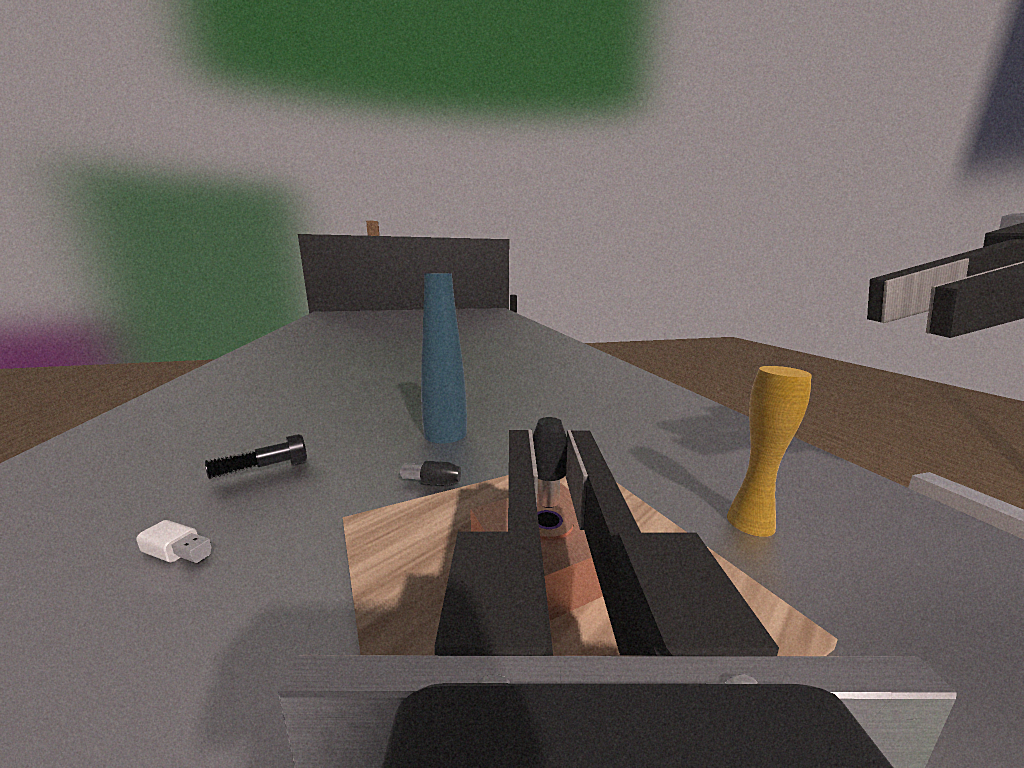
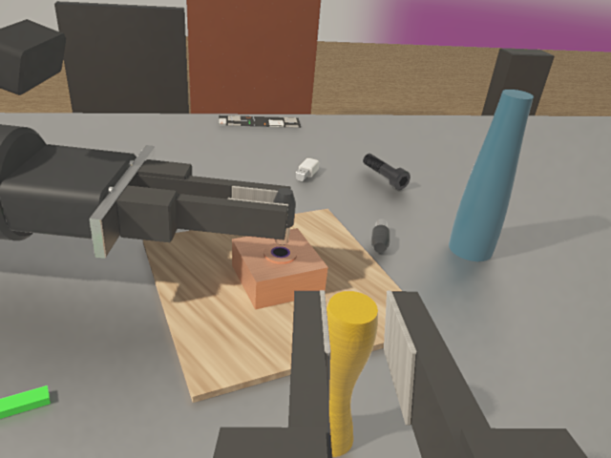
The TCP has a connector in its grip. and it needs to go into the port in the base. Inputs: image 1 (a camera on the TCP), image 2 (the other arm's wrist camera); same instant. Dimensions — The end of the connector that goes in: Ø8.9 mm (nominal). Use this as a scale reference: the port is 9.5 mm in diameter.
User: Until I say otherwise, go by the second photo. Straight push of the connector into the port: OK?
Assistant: Yes. It's lined up and straight, so push it straight in.
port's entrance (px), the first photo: (547,519)
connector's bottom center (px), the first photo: (548,503)
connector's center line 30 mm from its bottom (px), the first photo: (549,433)
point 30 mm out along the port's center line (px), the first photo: (550,451)
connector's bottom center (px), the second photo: (281,242)
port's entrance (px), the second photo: (280,252)
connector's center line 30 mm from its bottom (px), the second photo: (284,198)
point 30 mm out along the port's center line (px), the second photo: (283,210)
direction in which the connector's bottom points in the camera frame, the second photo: [-0.09, 0.85, 0.52]
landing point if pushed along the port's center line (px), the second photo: (280,252)
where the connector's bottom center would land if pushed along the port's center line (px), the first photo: (547,519)

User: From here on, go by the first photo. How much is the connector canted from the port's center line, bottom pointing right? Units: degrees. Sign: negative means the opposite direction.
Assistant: 1
